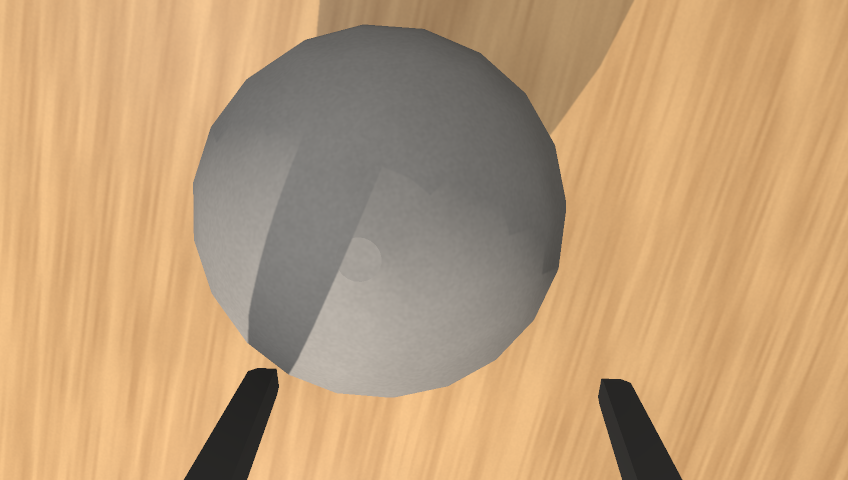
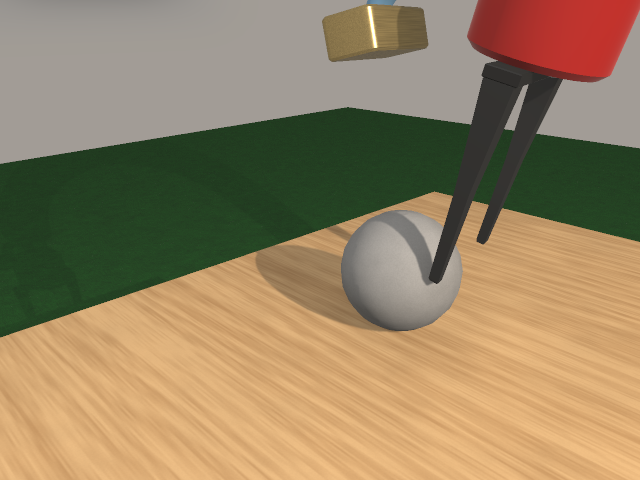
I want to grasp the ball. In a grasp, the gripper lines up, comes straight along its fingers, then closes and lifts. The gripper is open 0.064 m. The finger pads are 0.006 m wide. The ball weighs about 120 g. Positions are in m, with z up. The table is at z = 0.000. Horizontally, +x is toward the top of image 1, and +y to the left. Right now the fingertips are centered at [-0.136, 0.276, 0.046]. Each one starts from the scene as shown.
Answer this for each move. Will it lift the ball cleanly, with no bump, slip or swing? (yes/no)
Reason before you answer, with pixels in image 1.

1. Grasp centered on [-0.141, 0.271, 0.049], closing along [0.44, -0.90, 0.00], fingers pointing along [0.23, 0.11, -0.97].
Open fingertips: [317, 475] and [613, 350]
Their height above the table: 0.049 m
Way in: clear.
Between the pads: nothing. They close 0.006 m to the side of it.
Answer: no

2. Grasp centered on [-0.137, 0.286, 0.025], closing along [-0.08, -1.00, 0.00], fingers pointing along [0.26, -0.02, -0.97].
Open fingertips: [257, 336] and [529, 358]
Their height above the table: 0.025 m
Way in: clear.
The fingers overlap it by 0.017 m from their tips.
They only catch its edge, so the first finger pushes it aside.
Answer: no
